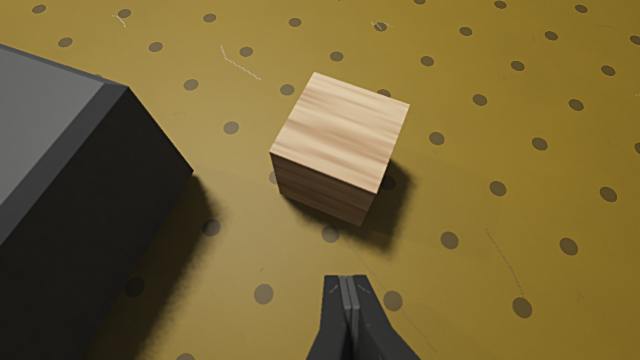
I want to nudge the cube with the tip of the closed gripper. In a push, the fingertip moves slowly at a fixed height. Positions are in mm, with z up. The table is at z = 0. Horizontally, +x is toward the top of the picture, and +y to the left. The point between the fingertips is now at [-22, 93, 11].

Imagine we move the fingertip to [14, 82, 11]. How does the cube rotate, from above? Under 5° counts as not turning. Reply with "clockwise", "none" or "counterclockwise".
counterclockwise
